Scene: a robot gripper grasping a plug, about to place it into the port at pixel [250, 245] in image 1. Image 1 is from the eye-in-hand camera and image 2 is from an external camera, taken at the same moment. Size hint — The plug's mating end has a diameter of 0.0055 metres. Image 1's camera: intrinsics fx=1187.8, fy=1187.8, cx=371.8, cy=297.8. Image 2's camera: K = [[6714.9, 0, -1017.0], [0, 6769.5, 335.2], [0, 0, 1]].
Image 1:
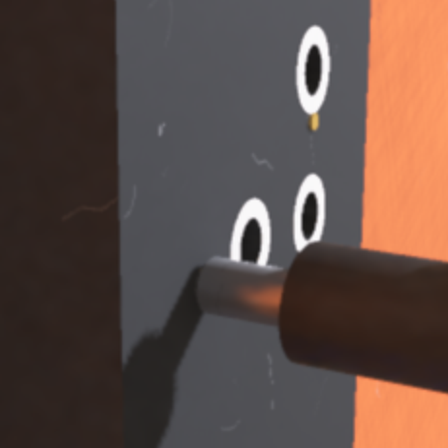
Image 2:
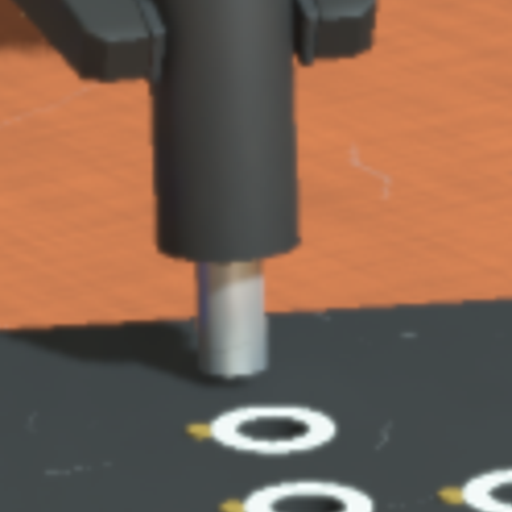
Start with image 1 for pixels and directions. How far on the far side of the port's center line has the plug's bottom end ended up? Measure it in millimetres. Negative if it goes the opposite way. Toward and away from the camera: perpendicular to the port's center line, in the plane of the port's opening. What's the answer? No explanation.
-10.7
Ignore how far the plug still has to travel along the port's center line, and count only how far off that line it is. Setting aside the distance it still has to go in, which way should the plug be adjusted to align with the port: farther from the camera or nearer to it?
Farther
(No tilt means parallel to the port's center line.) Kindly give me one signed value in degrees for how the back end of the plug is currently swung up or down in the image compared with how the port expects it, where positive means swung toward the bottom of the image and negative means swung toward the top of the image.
+2.3°
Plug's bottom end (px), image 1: (204, 284)
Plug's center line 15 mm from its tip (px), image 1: (347, 309)
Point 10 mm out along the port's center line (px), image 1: (340, 256)
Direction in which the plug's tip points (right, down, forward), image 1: [-0.92, -0.16, 0.37]
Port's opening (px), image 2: (272, 429)
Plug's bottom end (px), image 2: (233, 376)
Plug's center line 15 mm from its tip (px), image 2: (226, 196)
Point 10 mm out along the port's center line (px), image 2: (272, 311)
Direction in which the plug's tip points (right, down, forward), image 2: [0.08, 0.96, 0.25]
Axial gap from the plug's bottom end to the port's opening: 0.3 mm
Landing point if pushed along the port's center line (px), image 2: (233, 380)
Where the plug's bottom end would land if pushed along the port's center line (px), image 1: (201, 283)
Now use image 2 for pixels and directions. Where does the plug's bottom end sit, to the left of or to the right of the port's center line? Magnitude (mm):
3.1 mm left
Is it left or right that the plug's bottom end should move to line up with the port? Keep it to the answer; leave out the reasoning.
Right
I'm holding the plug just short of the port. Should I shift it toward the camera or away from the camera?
I should shift it toward the camera.
